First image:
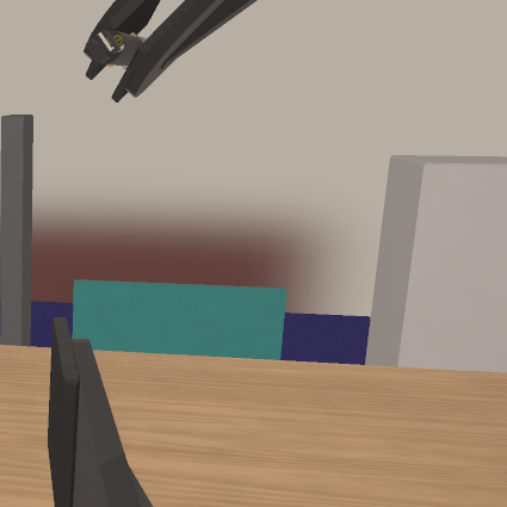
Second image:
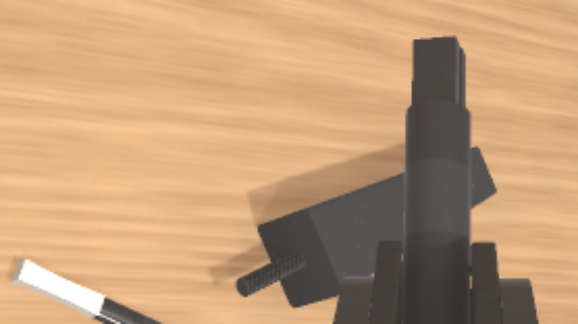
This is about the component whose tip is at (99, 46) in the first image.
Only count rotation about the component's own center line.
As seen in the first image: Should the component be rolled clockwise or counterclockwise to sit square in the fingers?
Counterclockwise
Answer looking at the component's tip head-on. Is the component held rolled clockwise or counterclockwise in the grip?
Clockwise
